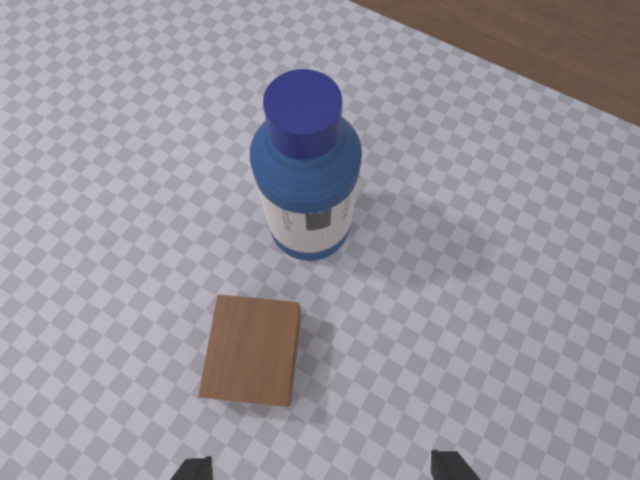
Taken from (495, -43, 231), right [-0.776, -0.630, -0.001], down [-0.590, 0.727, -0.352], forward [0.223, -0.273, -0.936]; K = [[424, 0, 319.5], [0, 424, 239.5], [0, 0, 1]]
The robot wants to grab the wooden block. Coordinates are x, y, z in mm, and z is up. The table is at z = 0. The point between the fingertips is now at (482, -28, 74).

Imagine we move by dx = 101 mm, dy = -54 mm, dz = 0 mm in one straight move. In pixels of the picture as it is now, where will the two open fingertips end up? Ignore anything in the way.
(129, 182) and (301, 178)

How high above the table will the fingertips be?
74 mm

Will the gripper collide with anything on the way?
Yes.
